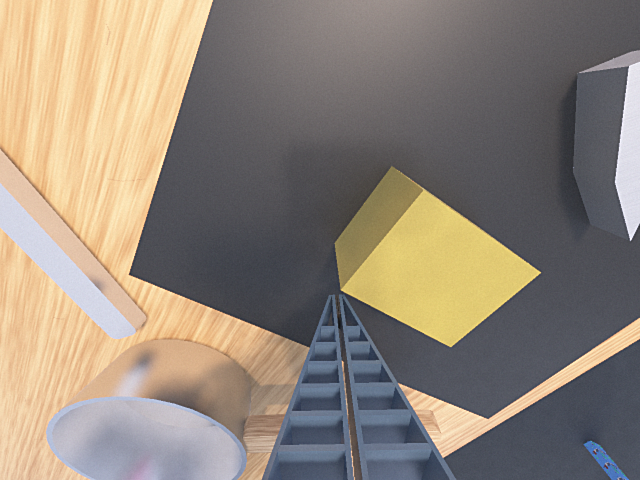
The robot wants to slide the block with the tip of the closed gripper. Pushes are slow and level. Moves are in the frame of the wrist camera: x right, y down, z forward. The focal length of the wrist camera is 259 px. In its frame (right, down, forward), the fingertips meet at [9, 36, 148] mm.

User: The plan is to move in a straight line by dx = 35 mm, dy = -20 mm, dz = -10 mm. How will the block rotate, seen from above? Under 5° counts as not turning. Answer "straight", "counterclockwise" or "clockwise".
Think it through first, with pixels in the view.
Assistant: The push goes from [336, 302] to [402, 269].
In the view, it goes mostly right.
The center of mass is at [420, 255].
The push's line passes through the center of mass.
Pushing right, through the center of mass, slides it with almost no turn.
Answer: straight

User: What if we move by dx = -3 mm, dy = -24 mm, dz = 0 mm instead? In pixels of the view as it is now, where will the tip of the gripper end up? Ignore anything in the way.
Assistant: [330, 261]

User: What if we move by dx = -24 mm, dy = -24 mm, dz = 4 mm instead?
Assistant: [294, 259]

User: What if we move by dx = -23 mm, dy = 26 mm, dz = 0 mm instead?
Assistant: [295, 348]
